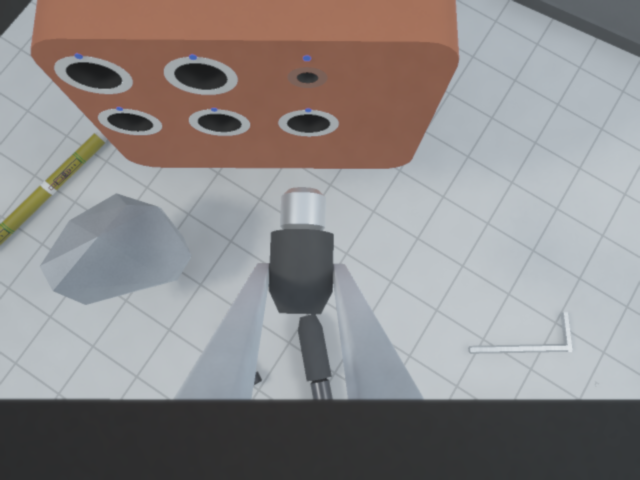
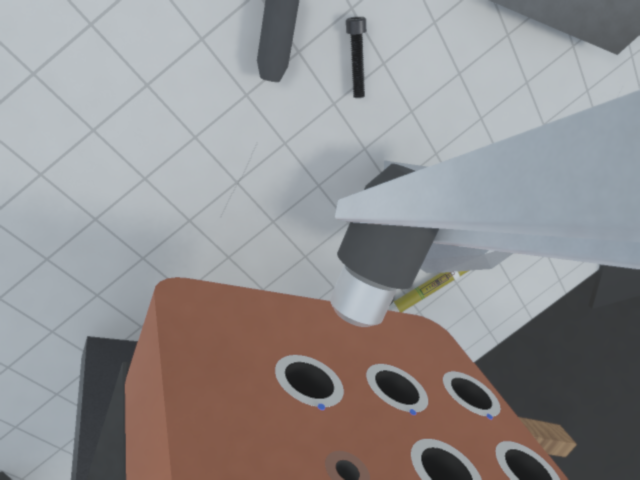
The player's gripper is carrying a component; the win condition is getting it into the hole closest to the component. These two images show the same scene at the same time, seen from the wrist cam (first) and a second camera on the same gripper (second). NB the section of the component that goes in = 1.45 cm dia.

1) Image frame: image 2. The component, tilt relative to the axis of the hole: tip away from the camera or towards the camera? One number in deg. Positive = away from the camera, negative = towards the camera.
-4
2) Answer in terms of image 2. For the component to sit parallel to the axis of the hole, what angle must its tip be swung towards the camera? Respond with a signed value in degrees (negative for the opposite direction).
-4
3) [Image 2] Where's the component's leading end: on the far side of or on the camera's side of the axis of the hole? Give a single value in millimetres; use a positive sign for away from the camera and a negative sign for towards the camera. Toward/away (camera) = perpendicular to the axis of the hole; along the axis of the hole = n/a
-1.7
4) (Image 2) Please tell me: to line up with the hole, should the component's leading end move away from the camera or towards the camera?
Away
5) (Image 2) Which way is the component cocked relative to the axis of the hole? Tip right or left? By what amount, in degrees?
2° right
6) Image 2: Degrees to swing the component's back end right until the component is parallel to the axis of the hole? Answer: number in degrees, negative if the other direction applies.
2
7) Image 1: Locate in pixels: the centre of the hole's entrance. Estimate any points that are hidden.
(308, 123)
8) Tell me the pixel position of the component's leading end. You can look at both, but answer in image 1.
(303, 190)
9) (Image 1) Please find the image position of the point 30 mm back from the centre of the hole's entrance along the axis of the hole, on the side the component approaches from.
(307, 209)
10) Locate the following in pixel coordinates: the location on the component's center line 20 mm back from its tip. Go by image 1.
(301, 252)
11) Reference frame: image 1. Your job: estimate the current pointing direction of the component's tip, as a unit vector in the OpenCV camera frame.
[0.02, -0.99, 0.14]
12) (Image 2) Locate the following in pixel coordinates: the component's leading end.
(352, 315)
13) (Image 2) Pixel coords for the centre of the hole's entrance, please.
(309, 379)
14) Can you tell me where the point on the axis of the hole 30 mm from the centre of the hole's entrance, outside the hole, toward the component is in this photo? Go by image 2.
(352, 291)
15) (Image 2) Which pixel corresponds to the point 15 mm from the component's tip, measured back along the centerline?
(376, 264)
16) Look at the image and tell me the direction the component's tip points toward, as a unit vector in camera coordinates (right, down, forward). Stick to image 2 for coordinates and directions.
[-0.36, 0.88, 0.29]
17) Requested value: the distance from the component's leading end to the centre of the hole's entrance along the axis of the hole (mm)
24.6
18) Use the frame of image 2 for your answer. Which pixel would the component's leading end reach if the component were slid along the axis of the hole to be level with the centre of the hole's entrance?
(317, 387)
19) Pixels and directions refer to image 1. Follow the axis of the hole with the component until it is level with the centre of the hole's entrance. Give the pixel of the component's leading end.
(304, 119)
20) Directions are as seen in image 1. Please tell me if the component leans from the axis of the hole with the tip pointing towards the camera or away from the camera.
Towards
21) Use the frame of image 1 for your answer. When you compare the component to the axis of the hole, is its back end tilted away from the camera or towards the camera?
Away
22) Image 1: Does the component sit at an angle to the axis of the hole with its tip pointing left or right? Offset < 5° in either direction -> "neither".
neither
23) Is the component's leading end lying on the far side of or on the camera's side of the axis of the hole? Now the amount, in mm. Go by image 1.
3.0 mm to the camera's side
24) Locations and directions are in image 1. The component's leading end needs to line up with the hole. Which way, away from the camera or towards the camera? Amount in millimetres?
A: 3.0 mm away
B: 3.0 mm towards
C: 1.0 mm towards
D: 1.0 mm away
A
